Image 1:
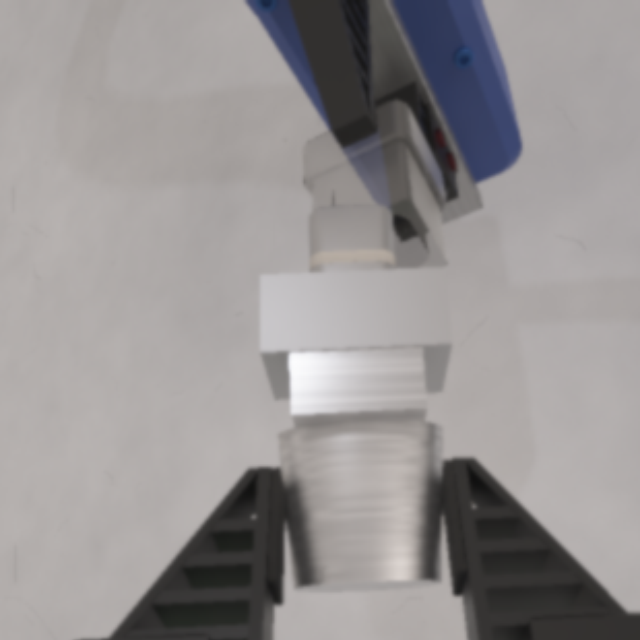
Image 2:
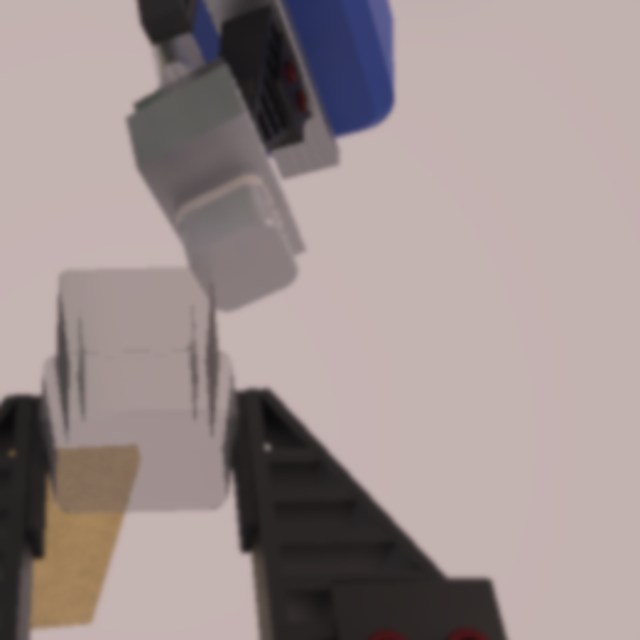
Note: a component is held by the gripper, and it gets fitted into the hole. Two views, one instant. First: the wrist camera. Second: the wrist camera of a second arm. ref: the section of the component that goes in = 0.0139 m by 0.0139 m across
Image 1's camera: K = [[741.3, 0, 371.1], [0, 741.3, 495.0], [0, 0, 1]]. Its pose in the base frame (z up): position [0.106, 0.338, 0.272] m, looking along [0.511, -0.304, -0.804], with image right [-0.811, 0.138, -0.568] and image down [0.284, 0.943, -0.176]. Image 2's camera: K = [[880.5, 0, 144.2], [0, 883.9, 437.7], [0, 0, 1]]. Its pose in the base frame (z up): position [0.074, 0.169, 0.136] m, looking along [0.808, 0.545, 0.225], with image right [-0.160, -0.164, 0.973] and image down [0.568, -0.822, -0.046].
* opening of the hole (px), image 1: [382, 252]
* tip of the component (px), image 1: [350, 230]
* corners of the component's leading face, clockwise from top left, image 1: [309, 206], [390, 203], [388, 252], [315, 255]
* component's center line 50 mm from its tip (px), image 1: [364, 510]
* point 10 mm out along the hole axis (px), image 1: [386, 293]
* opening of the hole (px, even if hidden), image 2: [136, 319]
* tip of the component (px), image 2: [245, 270]
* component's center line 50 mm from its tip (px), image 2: [188, 87]
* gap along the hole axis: 8 mm
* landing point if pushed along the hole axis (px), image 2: [250, 313]
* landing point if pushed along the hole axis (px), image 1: [348, 195]

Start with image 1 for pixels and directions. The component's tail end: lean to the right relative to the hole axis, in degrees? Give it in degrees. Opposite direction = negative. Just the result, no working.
-2

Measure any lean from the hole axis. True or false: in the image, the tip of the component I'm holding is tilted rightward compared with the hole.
True

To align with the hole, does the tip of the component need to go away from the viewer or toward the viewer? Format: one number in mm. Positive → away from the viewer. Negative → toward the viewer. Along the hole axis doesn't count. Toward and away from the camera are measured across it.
15

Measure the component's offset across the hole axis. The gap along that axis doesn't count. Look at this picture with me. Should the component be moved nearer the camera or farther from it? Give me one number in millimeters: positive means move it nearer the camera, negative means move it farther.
-15 mm

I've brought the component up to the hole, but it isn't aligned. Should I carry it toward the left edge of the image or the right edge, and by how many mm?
The right edge, 5 mm

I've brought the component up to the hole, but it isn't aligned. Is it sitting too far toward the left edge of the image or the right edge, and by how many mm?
The left edge, 5 mm

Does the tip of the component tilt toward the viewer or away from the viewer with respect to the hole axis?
toward

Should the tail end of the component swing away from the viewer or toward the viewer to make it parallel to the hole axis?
toward

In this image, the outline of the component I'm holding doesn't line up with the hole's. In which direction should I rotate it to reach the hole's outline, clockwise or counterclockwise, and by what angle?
Counterclockwise, 25°.

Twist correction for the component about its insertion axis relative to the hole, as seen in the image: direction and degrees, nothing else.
counterclockwise 25°

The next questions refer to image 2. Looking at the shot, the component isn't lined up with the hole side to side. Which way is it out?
Right

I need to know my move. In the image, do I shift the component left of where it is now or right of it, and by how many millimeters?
Left of it, 16 mm
